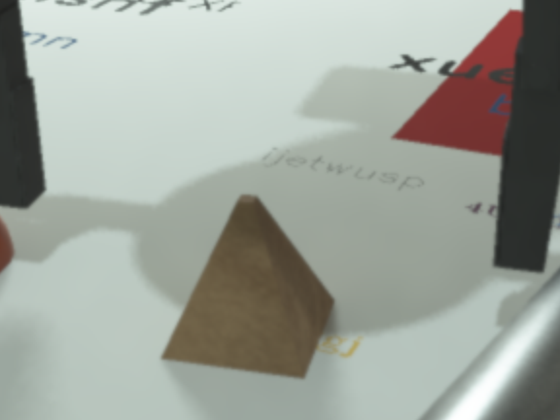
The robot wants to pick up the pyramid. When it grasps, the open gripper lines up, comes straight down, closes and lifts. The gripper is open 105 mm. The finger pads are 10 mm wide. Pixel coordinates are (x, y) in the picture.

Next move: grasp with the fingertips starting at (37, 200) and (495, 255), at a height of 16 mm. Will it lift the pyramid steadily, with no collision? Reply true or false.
false
